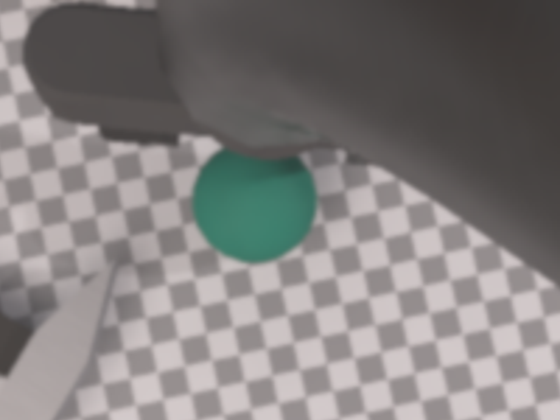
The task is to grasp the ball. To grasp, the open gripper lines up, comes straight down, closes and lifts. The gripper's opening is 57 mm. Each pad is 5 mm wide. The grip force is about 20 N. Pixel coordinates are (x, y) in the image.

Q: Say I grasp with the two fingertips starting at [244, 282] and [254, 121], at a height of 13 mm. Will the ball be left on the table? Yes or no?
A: No
